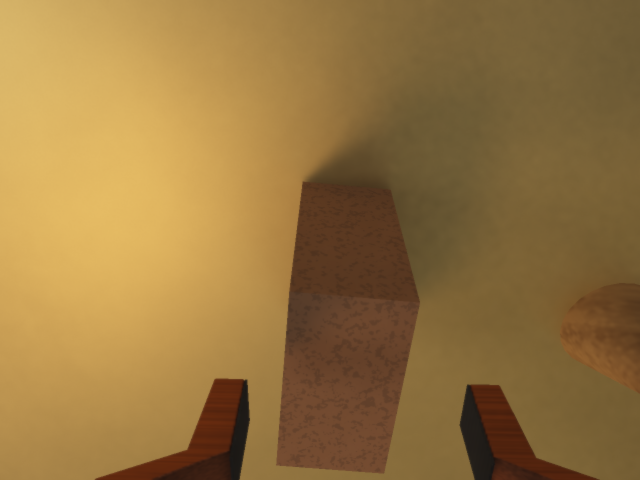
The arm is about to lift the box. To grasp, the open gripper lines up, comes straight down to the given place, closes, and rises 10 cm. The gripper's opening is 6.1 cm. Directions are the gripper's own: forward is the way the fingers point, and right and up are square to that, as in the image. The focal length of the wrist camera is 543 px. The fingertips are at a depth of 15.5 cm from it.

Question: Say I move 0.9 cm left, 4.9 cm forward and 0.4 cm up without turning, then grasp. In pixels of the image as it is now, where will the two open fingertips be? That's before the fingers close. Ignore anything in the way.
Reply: [241, 293] and [410, 296]

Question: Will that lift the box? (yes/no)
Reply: yes

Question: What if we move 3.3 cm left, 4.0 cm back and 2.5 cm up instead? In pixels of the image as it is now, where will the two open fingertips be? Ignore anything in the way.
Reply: [50, 449] and [357, 456]

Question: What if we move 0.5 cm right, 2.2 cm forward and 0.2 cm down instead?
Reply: [273, 354] and [462, 359]

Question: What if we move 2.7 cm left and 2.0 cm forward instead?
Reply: [171, 352] and [363, 356]
